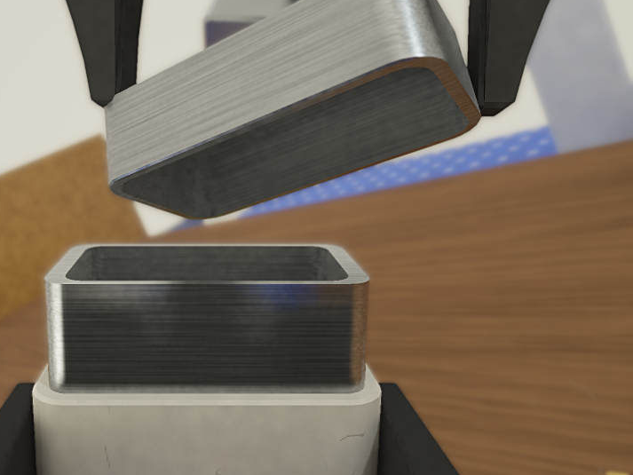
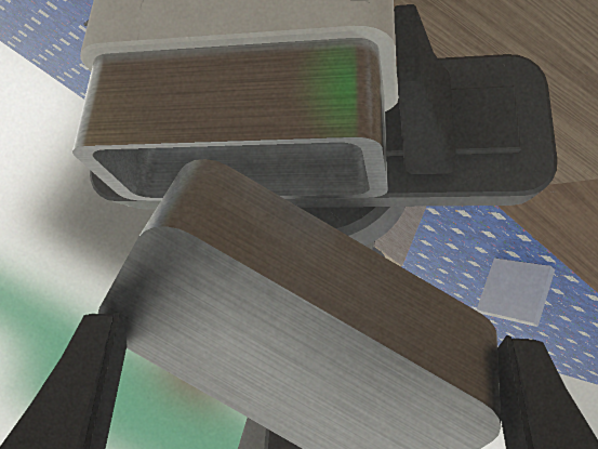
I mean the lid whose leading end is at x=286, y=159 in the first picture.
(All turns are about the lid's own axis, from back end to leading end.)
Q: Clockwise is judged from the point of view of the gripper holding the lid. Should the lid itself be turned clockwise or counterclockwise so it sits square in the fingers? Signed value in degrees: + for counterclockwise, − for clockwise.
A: 25
